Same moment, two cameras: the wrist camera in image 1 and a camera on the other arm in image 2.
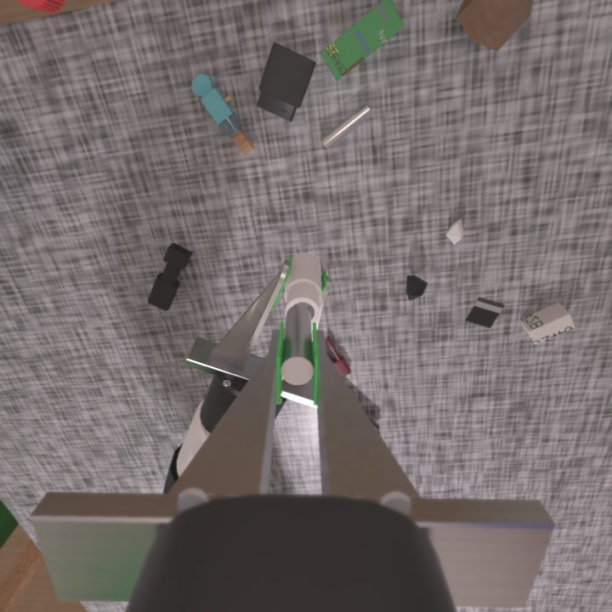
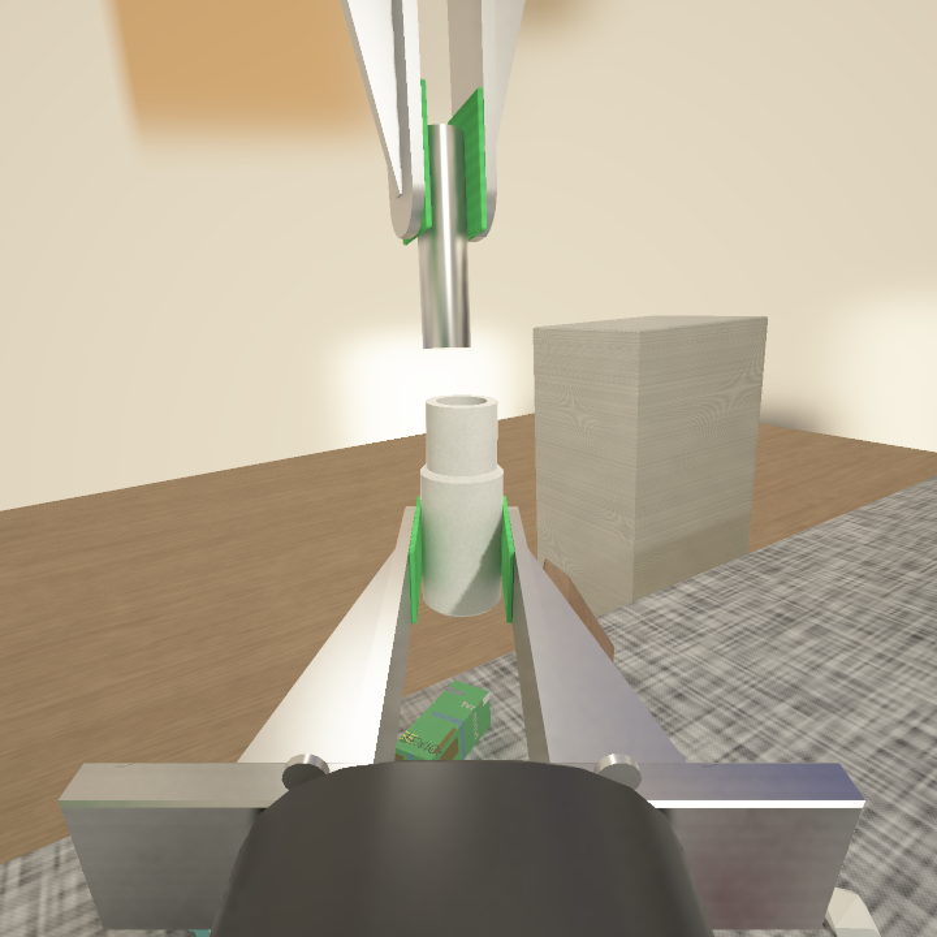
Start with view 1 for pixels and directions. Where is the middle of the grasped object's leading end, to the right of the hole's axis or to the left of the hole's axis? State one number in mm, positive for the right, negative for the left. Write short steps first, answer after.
Tip at (298, 316), hole at (302, 312)
Gap along the axis ≈ 11.1 mm
Pushed straight in, it lands at (299, 303)
Its miss has a component of 3.8 px to the left
Scale that way ≈ 2.14 px/mm
Offset = 3.8 / 2.14 = 1.8 mm
=> -1.8
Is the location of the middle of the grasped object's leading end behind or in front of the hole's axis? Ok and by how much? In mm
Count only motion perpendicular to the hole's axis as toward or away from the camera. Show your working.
View 1: tip at (298, 316), hole at (302, 312)
View 2: tip at (446, 348), hole at (461, 400)
Let g be the gap along the axis, d the offset away from view 1's camera, and s the offset to the right in view 1
s ≈ -1.8 mm
In view 1 it looks 1.8 mm out along the axis: 0.52 g + 0.85 d + 0.01 s = 1.8
In view 2 it looks 11.6 mm out along the axis: 0.98 g - 0.17 d + 0.06 s = 11.6
Solving: g = 11.1 mm, d = -4.7 mm
=> 4.7 mm in front
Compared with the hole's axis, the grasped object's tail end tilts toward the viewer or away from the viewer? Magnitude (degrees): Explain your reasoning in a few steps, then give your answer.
If it were straight, the grasped object would be seen about 32° from end-on
It's seen about 24° from end-on
Its tail end leans 32 - 24 = 8° toward the viewer, so its tip points away from the viewer
=> 8° toward
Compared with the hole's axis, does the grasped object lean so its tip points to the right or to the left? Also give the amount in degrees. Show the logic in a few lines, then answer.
Tip at (298, 316)
30 mm back along its center line: (297, 349)
If it were straight, that would be at (296, 359)
The difference has a component of 1.1 px to the right
At about 2.69 px/mm, that's 1.1 / 2.69 = 0.4 mm
Its tail end leans asin(0.4 / 30) = 1° that way, so its tip points to the left
=> 1° left
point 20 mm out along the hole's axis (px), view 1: (301, 337)
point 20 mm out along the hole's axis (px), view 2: (461, 308)
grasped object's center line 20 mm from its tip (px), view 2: (443, 256)
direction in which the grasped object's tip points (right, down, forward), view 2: [0.04, 0.99, 0.16]
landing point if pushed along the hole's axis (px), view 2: (447, 397)
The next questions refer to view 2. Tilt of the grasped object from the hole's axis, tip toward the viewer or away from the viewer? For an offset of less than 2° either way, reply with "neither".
toward
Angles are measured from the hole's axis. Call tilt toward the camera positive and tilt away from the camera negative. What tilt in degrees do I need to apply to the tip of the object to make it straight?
-8°
